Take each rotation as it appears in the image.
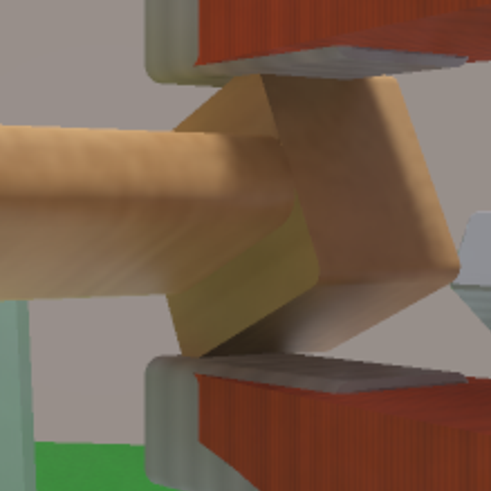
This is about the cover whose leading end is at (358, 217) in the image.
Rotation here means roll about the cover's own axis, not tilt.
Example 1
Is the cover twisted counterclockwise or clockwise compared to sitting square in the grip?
counterclockwise
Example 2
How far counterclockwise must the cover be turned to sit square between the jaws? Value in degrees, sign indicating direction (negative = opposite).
-25
